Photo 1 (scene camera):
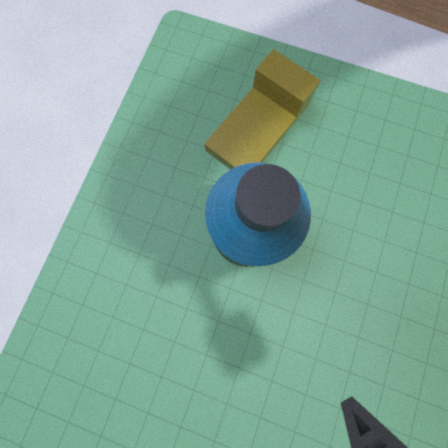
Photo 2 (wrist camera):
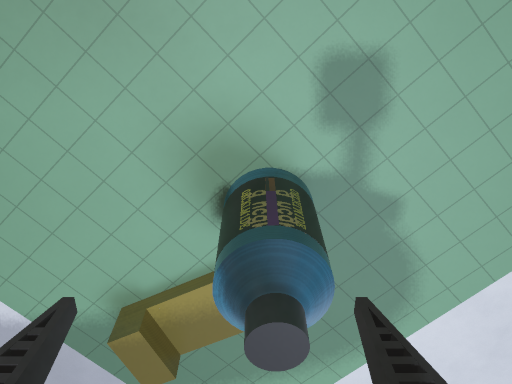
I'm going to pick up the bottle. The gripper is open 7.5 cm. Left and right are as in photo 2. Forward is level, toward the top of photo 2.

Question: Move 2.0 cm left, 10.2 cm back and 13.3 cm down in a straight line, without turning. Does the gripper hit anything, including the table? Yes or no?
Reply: Yes
